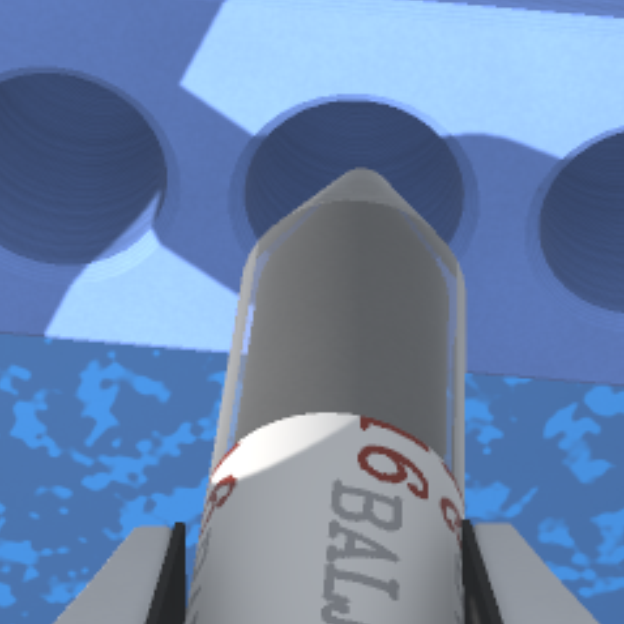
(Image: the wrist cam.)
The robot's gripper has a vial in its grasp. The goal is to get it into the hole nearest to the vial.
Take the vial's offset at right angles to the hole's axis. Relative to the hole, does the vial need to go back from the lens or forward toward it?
Back from the lens, 3 mm.
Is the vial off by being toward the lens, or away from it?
Toward the lens, 3 mm.
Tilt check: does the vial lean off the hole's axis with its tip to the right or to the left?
Right
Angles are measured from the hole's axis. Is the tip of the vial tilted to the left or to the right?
The tip is tilted to the right.
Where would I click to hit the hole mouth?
(353, 205)
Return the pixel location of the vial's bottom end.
(362, 191)
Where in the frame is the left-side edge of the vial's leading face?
(336, 189)
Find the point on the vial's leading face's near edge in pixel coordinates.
(362, 168)
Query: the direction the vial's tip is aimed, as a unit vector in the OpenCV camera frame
[0.07, -0.63, 0.77]
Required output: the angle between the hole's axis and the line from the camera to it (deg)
32
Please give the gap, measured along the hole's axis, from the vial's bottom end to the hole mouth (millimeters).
2
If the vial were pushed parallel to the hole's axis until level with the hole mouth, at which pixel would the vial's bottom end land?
(362, 181)
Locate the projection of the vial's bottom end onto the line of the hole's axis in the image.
(353, 215)
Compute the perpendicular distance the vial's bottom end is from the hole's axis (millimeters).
3
